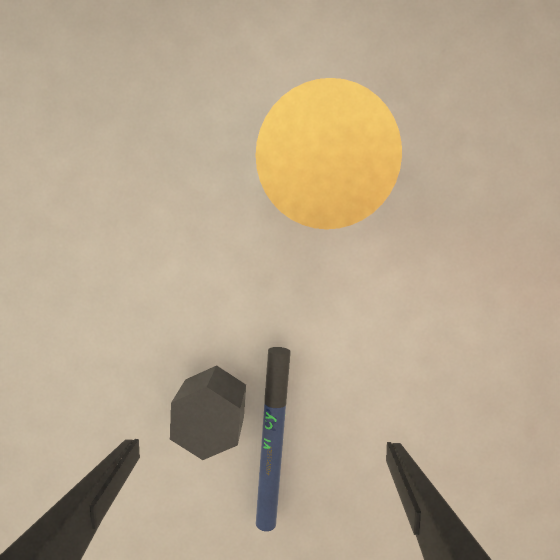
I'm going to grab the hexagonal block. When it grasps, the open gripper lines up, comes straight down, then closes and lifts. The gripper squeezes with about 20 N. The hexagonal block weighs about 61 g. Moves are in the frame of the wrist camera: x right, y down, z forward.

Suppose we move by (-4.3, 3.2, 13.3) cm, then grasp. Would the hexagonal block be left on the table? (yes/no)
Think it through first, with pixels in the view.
Open fingertips: (142, 416) and (272, 418)
Their height above the table: 2.8 cm
Way in: clear.
The fingers overlap it by 1.0 cm from their tips.
Width at the pads: 4.6 cm
Once gripped, the pads press on it about 5° from head-on.
Weight: about 61 g
Center of mass: (210, 410), 0.0 cm horizontally from the middle of where it's gripped
The pads can hold that.
Answer: no

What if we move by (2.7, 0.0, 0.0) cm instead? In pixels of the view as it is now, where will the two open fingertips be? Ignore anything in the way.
(213, 447) and (460, 451)

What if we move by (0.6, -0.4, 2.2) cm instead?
(171, 417) and (387, 420)
